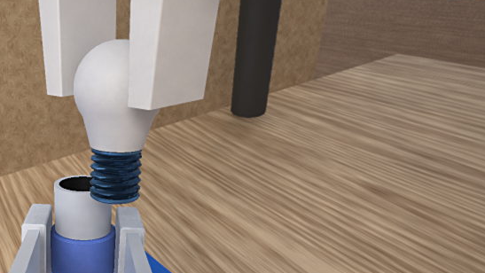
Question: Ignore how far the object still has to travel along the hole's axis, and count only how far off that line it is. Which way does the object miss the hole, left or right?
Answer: right

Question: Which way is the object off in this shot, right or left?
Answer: It's off to the right.

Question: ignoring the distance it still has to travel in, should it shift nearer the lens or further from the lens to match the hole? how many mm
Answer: further from the lens, 13.8 mm

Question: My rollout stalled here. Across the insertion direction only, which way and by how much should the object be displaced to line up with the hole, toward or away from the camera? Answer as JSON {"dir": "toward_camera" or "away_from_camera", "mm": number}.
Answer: {"dir": "away_from_camera", "mm": 13.8}

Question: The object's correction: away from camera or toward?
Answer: Away from the camera.
